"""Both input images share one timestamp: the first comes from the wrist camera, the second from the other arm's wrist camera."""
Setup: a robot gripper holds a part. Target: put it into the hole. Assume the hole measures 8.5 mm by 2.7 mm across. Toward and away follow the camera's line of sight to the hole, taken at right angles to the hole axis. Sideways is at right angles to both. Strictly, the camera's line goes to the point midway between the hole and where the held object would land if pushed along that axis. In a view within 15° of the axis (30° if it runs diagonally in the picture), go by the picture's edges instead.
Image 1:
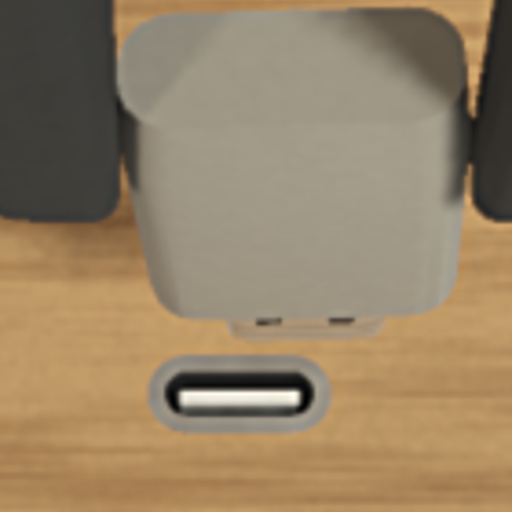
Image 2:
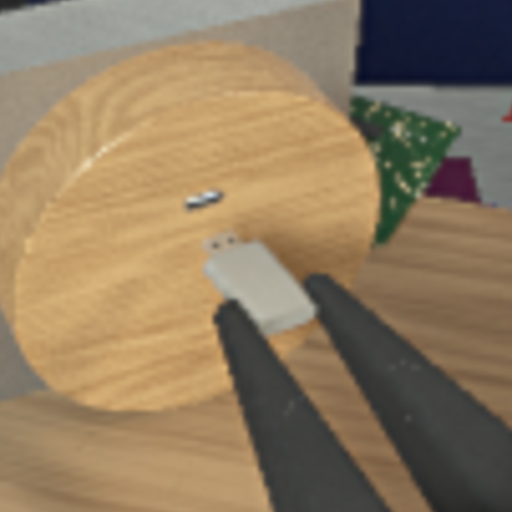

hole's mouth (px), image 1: (239, 393)
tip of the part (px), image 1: (305, 318)
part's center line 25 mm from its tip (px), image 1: (293, 115)
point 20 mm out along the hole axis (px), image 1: (247, 265)
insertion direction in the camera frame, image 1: [0.00, 0.30, 0.95]
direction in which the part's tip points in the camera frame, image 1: [0.07, 0.30, 0.95]
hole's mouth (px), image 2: (203, 200)
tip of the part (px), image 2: (216, 238)
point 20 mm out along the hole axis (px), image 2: (242, 253)
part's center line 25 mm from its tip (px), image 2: (275, 307)
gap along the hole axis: 13.7 mm
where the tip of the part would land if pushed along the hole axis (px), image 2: (191, 202)
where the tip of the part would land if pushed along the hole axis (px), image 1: (294, 401)

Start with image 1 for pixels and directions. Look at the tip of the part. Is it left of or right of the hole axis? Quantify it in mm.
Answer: right, 3.2 mm

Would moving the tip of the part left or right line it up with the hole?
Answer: left

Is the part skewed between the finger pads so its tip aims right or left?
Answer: right

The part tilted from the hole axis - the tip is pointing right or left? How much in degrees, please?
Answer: right, 4°

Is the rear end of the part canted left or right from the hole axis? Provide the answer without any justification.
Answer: left

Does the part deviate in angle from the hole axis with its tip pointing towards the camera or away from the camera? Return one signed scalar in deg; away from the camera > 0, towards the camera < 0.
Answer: 0

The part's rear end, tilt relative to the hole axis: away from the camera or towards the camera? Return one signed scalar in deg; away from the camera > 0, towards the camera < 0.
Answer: 0
